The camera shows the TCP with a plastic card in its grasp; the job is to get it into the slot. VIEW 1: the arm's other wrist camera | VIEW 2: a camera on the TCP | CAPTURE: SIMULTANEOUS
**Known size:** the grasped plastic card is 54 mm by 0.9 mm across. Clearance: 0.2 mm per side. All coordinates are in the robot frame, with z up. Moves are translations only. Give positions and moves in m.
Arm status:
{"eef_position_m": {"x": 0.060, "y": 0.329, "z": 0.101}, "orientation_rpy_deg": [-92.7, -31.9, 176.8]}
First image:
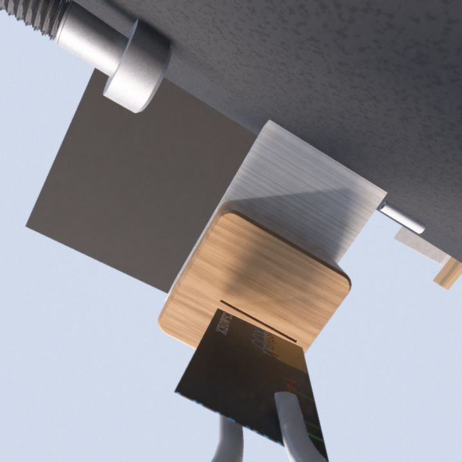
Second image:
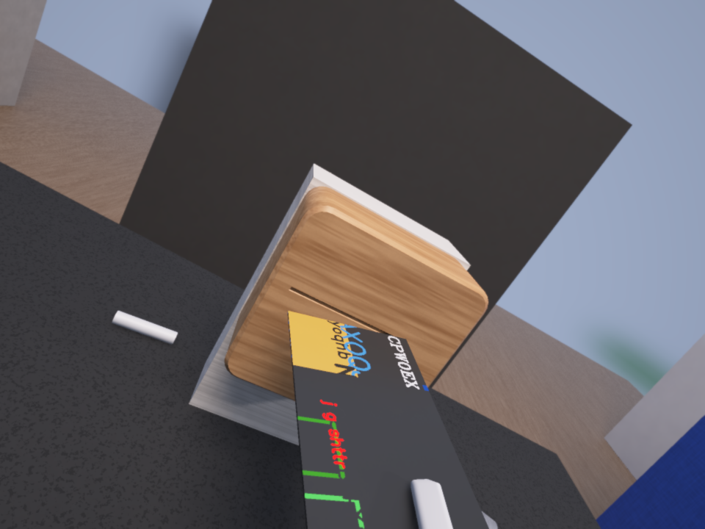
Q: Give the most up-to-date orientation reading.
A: [-92.7, -31.9, 176.8]
